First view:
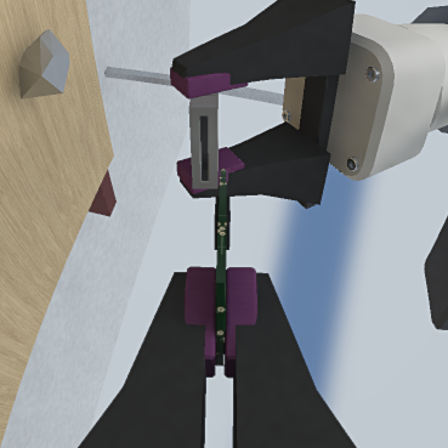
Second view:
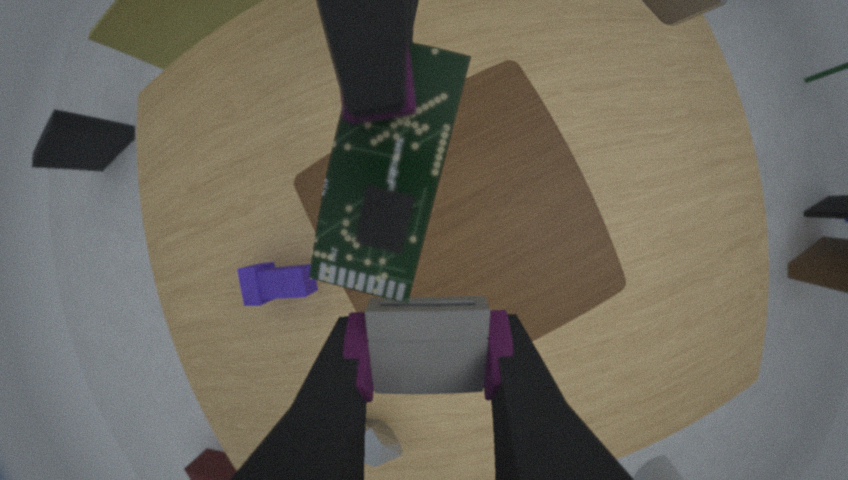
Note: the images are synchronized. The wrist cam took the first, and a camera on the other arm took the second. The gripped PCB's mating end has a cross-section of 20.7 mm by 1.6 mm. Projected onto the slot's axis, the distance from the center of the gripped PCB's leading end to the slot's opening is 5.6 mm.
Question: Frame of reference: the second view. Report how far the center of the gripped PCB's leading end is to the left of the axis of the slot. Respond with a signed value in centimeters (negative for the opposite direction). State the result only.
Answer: 1.44
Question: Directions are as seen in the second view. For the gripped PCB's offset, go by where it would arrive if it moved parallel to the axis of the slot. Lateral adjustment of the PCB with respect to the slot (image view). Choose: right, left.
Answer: Right
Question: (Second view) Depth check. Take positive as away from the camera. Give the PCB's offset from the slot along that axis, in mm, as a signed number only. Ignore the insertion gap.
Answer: -3.5
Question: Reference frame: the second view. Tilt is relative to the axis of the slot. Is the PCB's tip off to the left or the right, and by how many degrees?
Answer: The left, 15°
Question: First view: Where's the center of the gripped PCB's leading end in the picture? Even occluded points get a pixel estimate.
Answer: (222, 203)
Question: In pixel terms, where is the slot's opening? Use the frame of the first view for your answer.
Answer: (204, 150)
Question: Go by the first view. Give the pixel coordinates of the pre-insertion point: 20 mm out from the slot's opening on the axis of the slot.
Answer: (200, 198)
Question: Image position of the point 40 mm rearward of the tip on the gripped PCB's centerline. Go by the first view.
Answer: (221, 295)
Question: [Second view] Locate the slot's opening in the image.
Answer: (427, 303)
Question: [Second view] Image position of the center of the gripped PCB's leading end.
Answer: (358, 289)
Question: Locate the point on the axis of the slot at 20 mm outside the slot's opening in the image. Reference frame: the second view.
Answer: (426, 213)
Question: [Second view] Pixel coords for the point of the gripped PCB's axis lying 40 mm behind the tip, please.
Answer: (404, 87)
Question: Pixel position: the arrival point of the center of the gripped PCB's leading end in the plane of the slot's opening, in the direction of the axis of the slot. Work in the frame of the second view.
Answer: (360, 314)
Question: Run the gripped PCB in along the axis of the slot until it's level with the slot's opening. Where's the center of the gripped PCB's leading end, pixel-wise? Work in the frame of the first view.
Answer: (222, 190)
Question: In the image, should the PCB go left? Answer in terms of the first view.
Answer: Yes
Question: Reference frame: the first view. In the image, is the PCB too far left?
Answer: No
